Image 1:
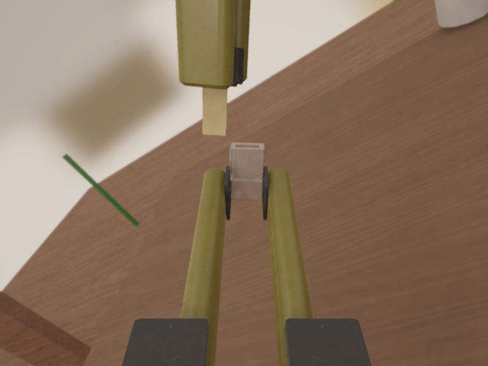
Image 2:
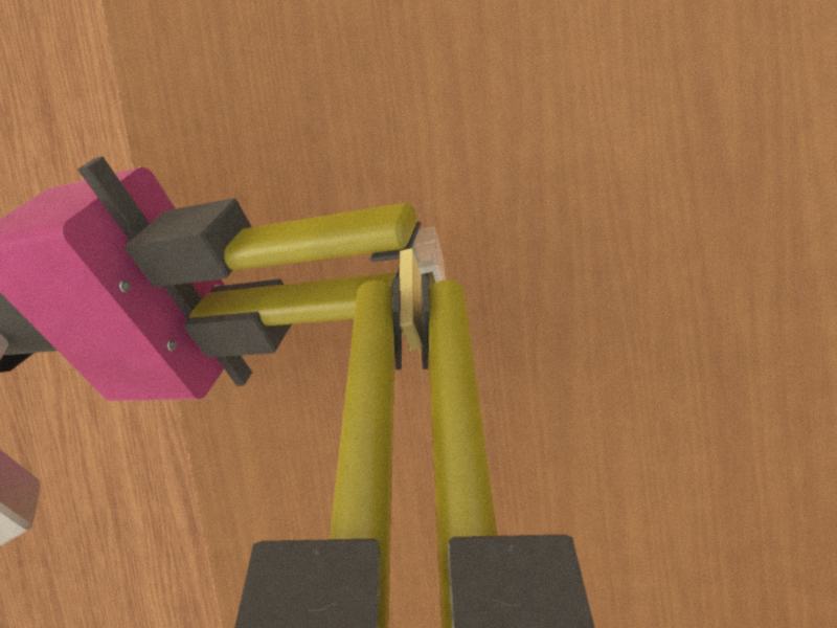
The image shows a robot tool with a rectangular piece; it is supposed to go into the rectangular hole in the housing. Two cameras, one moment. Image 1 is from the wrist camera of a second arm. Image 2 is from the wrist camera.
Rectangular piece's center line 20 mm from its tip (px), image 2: (411,300)
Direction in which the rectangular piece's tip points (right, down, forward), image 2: [-0.02, -0.66, 0.75]
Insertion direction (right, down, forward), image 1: [-0.01, 0.90, 0.44]
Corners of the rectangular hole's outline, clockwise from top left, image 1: (235,144), (259,144), (259,147), (235,147)
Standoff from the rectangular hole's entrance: 6.1 mm
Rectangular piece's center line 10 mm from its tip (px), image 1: (214,113)
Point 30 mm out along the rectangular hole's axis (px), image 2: (433,342)
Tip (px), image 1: (214,134)

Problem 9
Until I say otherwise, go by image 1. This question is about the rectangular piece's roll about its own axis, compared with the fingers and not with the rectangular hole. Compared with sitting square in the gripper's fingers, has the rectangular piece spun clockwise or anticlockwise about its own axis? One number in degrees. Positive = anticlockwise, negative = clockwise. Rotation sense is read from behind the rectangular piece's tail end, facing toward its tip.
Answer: 16.0
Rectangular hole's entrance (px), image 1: (247,146)

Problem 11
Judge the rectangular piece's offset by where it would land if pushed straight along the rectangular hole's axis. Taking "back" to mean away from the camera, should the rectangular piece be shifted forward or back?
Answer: back
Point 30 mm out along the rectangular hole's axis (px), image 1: (248,80)
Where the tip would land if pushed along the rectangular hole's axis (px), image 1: (215,147)
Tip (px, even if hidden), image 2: (410,261)
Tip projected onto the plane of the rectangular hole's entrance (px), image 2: (410,251)

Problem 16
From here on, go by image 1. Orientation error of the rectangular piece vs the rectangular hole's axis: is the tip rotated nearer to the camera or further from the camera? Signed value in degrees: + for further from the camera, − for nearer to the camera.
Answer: 1.0

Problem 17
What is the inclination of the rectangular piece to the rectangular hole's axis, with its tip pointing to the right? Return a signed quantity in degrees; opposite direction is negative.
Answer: -2.5

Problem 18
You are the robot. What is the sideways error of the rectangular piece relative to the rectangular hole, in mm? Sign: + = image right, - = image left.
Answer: -15.5 mm

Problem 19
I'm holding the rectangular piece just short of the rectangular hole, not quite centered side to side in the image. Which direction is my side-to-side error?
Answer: Leftward.
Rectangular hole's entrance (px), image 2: (429,286)
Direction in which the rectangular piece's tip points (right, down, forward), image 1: [-0.06, 0.89, 0.45]

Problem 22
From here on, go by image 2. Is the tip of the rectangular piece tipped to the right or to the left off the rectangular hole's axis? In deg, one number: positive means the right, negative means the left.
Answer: 0.2
